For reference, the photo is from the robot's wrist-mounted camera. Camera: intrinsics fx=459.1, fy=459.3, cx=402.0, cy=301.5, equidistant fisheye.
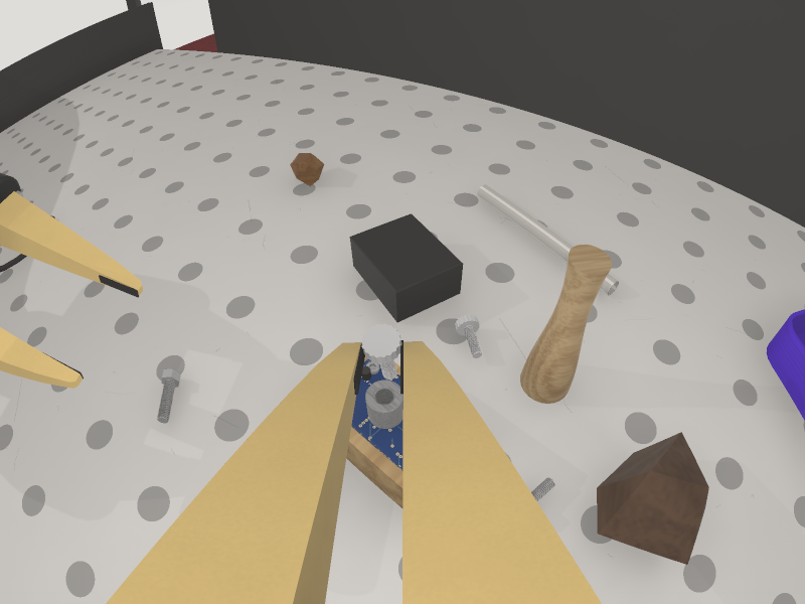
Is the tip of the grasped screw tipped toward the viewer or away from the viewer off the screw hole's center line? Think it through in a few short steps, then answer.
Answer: Tip at (390, 373)
20 mm back along its center line: (381, 342)
If it were straight, that would be at (387, 336)
The difference has a component of 5.0 px toward the viewer
At about 2.6 px/mm, that's 5.0 / 2.6 = 1.9 mm
Its rear end leans asin(1.9 / 20) = 5° that way, so its tip points away from the viewer
Answer: Away
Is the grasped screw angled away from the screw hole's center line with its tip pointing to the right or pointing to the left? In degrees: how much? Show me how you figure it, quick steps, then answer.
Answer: Tip at (390, 373)
20 mm back along its center line: (381, 342)
If it were straight, that would be at (387, 336)
The difference has a component of 6.2 px to the left
At about 3.32 px/mm, that's 6.2 / 3.32 = 1.9 mm
Its rear end leans asin(1.9 / 20) = 5° that way, so its tip points to the right
Answer: 5 degrees right
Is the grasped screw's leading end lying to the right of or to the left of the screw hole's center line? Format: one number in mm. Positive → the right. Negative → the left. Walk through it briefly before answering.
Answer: Tip at (390, 373), screw hole at (384, 395)
Gap along the axis ≈ 11.4 mm
Pushed straight in, it lands at (391, 391)
Its miss has a component of 7.4 px to the right
Scale that way ≈ 2.81 px/mm
Offset = 7.4 / 2.81 = 2.6 mm
Answer: 2.6
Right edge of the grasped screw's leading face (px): (397, 372)
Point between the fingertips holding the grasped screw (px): (382, 347)
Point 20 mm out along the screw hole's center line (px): (381, 363)
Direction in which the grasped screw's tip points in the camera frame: [0.10, 0.60, 0.80]
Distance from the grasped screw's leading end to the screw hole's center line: 3.0 mm
